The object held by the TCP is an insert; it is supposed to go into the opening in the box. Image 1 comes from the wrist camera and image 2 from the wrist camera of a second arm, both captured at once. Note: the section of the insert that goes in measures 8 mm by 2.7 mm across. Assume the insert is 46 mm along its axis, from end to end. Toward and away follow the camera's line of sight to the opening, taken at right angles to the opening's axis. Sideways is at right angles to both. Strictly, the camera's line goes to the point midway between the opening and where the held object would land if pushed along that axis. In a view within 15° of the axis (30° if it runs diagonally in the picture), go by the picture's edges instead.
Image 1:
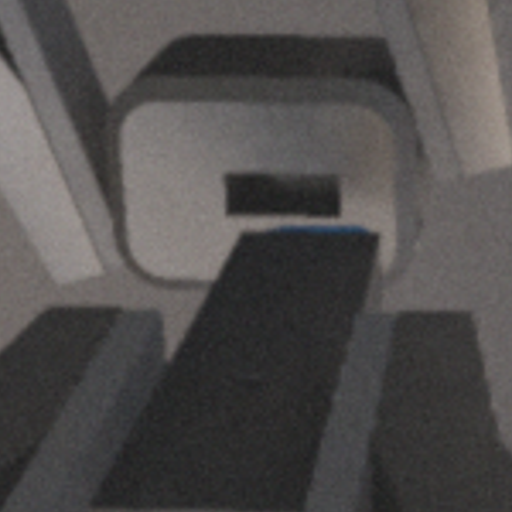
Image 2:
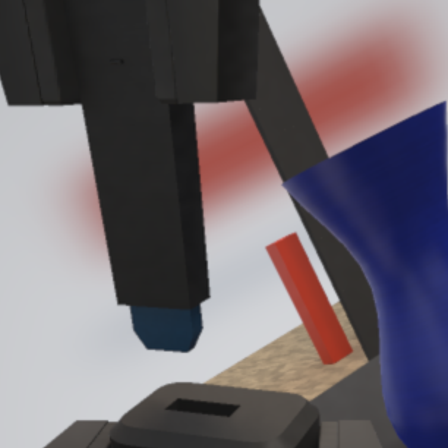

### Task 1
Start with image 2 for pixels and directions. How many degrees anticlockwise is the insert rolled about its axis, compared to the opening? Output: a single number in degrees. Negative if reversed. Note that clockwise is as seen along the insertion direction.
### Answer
0.0

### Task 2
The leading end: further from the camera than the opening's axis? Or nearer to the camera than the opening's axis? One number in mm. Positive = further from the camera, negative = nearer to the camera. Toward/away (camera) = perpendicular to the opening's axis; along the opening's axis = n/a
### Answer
3

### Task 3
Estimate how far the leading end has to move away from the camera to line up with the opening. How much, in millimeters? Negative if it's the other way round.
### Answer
-3
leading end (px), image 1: (323, 237)
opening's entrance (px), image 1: (282, 195)
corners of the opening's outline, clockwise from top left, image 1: (223, 171), (339, 173), (341, 218), (226, 216)
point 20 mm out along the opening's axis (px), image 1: (236, 290)
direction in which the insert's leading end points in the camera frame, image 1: [0.02, -0.38, 0.93]
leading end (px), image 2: (170, 348)
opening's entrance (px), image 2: (202, 407)
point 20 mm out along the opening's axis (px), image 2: (184, 244)
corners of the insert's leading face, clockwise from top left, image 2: (146, 349), (154, 344), (194, 347), (187, 353)
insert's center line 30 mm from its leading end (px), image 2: (134, 76)
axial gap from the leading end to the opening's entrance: 7 mm
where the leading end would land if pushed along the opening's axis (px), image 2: (177, 401)
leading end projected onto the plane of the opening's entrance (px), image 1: (335, 206)

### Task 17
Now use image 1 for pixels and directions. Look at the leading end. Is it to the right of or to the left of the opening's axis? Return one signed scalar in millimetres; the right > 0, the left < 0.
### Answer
4

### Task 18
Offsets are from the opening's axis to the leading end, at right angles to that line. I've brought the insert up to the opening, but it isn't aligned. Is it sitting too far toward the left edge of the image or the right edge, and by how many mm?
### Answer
The right edge, 4 mm
